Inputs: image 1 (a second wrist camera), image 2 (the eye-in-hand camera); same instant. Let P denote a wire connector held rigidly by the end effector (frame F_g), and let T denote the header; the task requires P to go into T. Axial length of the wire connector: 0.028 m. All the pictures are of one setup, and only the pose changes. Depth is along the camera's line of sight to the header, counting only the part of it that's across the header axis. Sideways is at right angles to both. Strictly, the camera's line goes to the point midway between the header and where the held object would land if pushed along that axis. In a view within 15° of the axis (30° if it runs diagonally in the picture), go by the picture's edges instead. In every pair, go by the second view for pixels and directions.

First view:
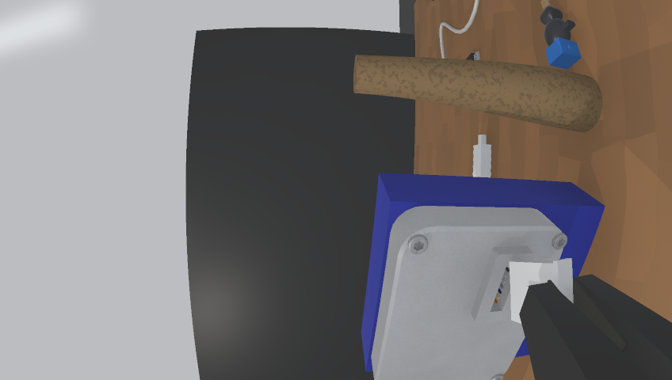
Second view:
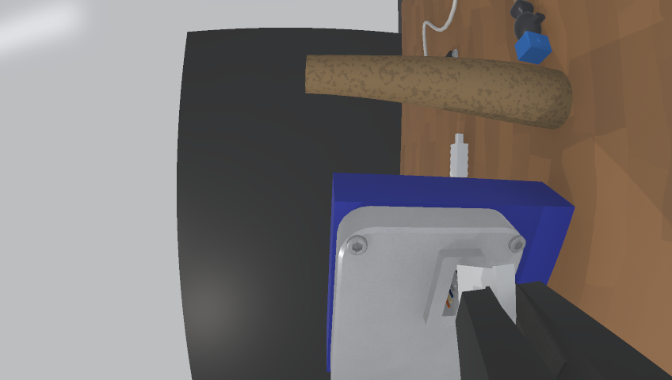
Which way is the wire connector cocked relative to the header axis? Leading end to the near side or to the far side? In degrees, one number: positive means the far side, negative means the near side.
28

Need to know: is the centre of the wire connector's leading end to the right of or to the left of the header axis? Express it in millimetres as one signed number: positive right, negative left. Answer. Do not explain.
2.9

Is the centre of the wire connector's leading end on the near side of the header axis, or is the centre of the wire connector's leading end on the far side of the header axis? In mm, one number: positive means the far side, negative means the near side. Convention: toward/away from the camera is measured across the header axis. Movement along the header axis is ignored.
-4.0

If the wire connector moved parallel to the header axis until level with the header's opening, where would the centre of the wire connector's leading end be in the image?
[459, 283]

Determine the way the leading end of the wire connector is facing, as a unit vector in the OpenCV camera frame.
[-0.04, 0.15, 0.99]

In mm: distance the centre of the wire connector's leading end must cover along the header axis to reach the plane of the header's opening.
6.2 mm

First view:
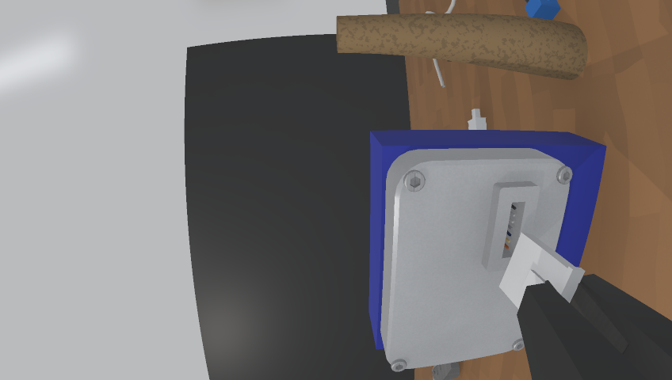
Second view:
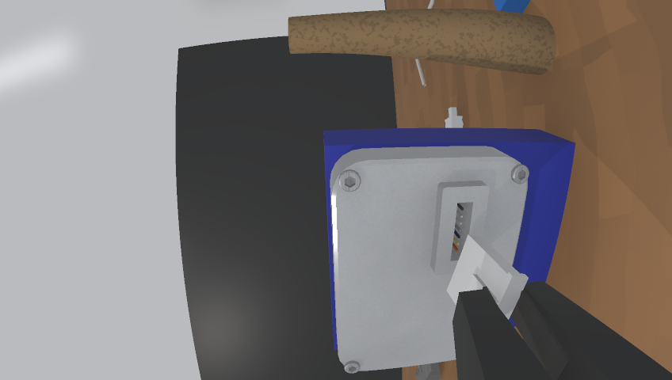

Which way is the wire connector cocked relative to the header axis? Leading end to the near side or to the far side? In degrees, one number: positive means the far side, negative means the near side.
2

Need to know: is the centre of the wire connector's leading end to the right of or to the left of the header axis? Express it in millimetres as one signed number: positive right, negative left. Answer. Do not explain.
-5.5

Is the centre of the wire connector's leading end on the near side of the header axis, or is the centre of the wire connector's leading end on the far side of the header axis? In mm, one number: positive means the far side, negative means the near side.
7.0

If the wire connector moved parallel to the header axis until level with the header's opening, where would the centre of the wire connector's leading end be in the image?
[458, 256]

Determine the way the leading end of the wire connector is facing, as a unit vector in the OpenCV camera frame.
[-0.07, -0.29, 0.95]

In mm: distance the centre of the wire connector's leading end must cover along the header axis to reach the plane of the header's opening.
4.7 mm

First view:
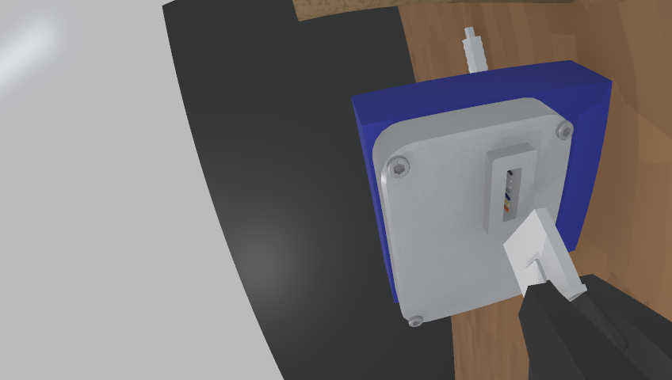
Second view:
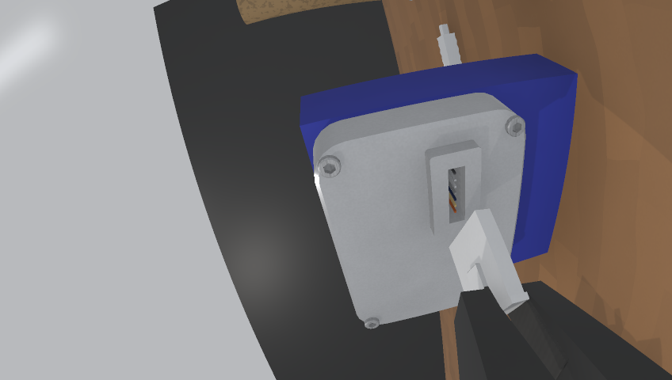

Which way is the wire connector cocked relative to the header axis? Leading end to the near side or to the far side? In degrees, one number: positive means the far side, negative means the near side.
-18

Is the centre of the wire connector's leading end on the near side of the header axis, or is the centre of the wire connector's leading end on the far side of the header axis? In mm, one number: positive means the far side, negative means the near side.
5.0

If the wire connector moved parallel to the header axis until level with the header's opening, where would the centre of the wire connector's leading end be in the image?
[457, 209]

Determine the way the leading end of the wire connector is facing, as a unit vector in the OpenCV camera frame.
[-0.15, -0.79, 0.59]

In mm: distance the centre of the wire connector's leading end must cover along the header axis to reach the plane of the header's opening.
9.1 mm

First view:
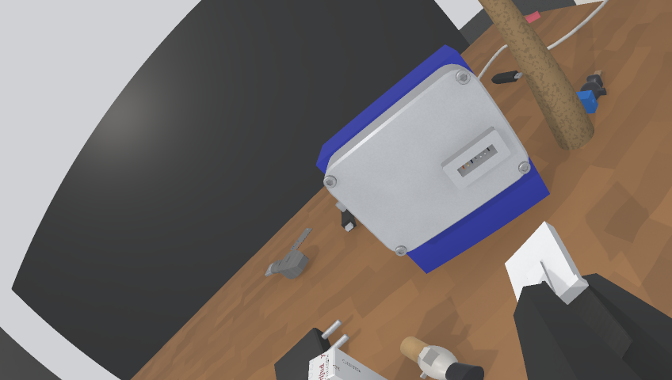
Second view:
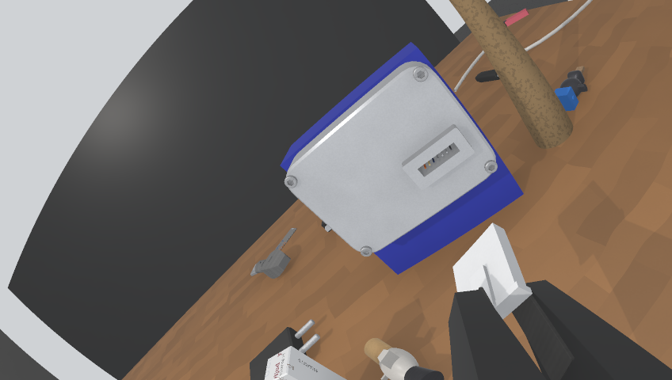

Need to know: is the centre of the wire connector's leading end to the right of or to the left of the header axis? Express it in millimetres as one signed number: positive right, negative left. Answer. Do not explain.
2.2

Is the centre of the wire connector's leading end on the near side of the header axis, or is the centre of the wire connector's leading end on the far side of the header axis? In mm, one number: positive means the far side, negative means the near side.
3.8

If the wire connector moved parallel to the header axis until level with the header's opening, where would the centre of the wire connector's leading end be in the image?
[445, 165]

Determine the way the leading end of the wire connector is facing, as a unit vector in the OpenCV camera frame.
[0.13, -0.52, 0.85]

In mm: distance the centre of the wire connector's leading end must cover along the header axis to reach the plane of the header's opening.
60.3 mm
